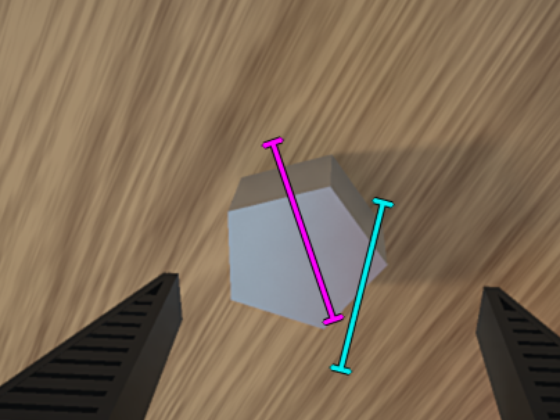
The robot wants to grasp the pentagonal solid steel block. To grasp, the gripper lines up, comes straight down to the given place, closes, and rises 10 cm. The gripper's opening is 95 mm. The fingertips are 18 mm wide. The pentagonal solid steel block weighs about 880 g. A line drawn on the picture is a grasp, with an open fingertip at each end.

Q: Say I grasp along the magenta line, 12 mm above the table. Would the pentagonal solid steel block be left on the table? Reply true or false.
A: false
